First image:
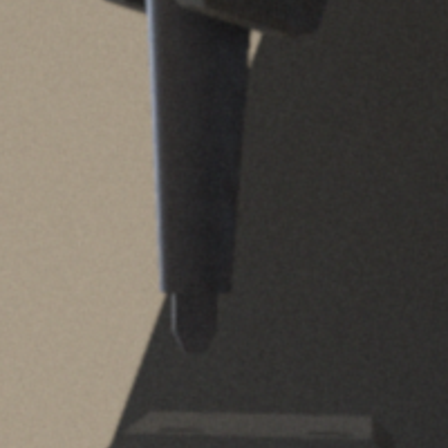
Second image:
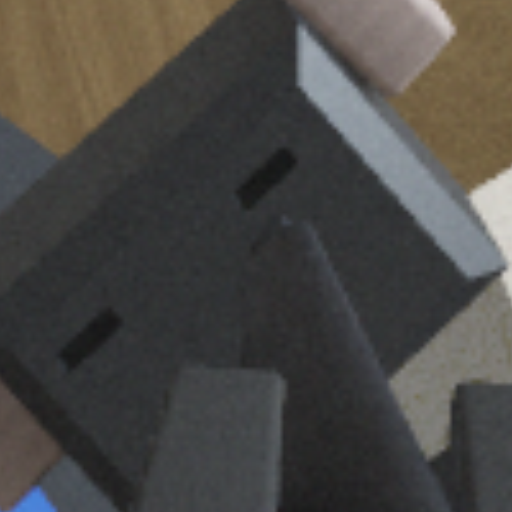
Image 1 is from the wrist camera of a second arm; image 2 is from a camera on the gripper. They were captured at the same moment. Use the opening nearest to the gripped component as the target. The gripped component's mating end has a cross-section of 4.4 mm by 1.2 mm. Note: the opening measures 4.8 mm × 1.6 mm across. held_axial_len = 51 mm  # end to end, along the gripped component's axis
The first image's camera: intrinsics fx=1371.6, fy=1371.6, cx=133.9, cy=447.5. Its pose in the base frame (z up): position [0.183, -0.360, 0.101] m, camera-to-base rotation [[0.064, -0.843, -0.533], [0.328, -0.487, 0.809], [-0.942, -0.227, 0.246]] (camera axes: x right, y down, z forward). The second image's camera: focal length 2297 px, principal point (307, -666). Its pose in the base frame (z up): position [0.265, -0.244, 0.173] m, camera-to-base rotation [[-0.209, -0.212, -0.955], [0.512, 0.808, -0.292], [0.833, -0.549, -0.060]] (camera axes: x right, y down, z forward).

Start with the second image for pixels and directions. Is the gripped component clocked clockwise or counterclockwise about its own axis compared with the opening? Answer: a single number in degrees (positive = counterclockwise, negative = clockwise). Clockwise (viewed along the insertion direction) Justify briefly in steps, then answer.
Across its tip, its midline runs from (254, 250) to (272, 221)
Matched to the opening, that would run from (250, 247) to (276, 224)
So it's rolled about 17° counterclockwise
Answer: 17

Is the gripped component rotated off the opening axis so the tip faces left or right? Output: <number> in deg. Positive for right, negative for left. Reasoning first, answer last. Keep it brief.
Tip at (263, 235)
30 mm back along its center line: (327, 466)
If it were straight, that would be at (343, 470)
The difference has a component of 13.6 px left
At about 20.81 px/mm, that's 13.6 / 20.81 = 0.7 mm
Its tail end leans asin(0.7 / 30) = 1° that way, so its tip points right
Answer: 1

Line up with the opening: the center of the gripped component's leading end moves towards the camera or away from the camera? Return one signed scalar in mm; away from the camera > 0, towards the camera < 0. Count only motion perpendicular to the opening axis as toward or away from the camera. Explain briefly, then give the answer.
The second image: tip at (263, 235), opening at (264, 179)
The first image: tip at (194, 352), opening at (182, 430)
Let g be the gap along the axis, d the offset away from the second image's camera, and s the offset to the right in the second image
s ≈ -1.2 mm
In the second image it looks 3.0 mm out along the axis: 0.36 g + 0.93 d + 0.01 s = 3.0
In the first image it looks 7.9 mm out along the axis: 0.99 g + 0.12 d + 0.07 s = 7.9
Solving: g = 8.0 mm, d = 0.1 mm
Answer: -0.1

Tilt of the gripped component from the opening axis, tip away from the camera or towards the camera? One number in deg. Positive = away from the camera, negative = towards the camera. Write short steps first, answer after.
Tip at (263, 235)
30 mm back along its center line: (327, 466)
If it were straight, that would be at (343, 470)
The difference has a component of 10.4 px towards the camera
At about 20.09 px/mm, that's 10.4 / 20.09 = 0.5 mm
Its tail end leans asin(0.5 / 30) = 1° that way, so its tip points away from the camera
Answer: 1
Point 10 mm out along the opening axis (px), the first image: (182, 332)
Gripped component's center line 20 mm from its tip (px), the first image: (197, 149)
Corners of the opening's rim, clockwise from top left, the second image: (228, 195), (284, 145), (300, 162), (244, 213)
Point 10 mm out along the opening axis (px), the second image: (286, 238)
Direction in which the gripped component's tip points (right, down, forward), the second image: [-0.12, 0.02, 0.99]
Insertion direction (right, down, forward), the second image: [-0.15, 0.01, 0.99]
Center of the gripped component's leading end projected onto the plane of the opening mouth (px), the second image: (247, 188)
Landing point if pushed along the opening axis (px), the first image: (193, 430)

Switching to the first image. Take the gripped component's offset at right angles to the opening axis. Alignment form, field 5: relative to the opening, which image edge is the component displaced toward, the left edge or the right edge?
Right edge

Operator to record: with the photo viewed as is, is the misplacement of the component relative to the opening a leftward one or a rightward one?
Rightward
